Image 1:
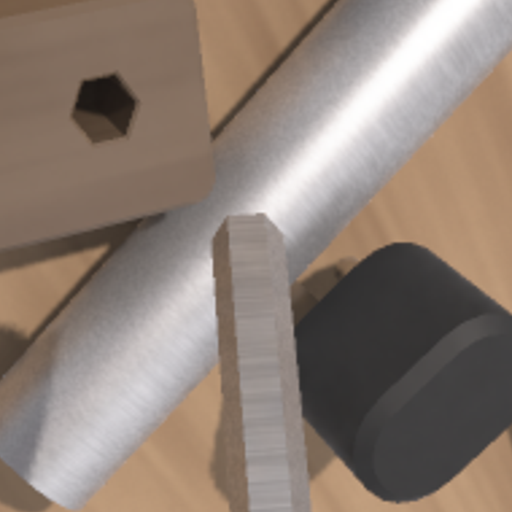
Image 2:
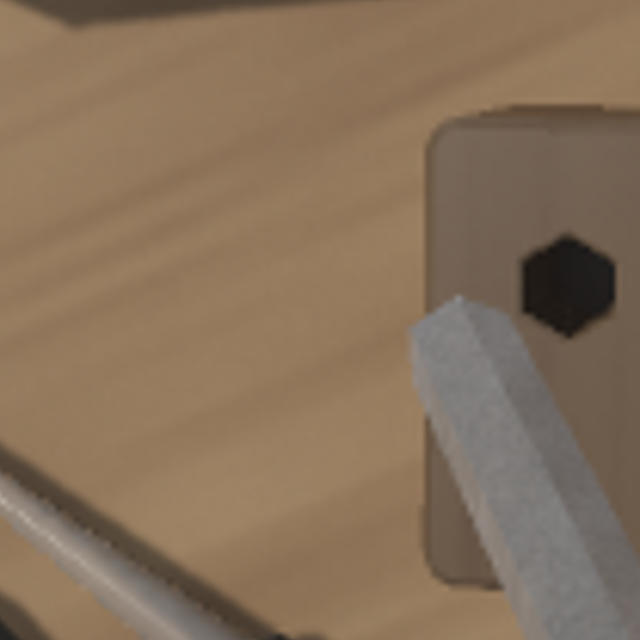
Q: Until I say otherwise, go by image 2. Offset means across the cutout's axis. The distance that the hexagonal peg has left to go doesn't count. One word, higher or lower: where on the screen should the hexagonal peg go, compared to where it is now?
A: lower
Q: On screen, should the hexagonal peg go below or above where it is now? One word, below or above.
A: below
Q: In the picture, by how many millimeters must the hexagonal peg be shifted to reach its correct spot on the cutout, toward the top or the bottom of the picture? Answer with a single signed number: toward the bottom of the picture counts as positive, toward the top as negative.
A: +1.1 mm
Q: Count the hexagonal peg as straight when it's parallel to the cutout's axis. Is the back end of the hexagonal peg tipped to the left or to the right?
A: right
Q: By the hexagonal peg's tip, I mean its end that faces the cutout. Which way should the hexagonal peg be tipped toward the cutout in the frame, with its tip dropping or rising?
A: dropping
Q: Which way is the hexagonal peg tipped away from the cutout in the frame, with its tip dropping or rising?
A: rising
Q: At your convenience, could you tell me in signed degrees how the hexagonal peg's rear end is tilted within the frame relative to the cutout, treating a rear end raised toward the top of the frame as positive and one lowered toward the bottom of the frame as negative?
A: -20°
